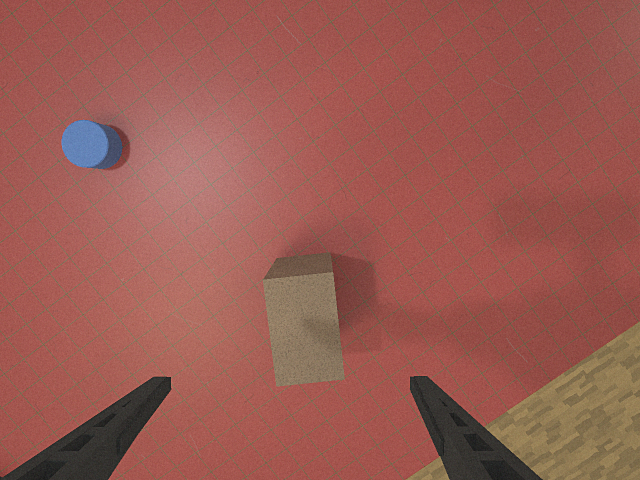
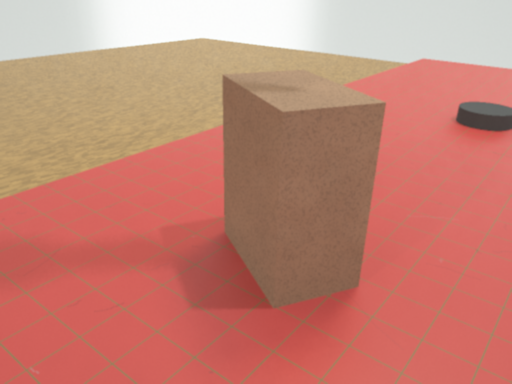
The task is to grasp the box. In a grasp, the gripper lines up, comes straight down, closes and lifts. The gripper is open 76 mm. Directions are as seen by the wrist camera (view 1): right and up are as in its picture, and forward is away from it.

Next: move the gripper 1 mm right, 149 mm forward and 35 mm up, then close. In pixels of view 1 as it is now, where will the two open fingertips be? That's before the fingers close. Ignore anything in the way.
(247, 256) and (365, 256)

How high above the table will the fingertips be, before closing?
38 mm

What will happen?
A finger catches its edge, and pushes it aside.

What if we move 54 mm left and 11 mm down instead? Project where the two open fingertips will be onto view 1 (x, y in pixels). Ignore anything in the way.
(2, 417) and (240, 417)

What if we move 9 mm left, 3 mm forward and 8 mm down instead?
(146, 404) and (380, 404)
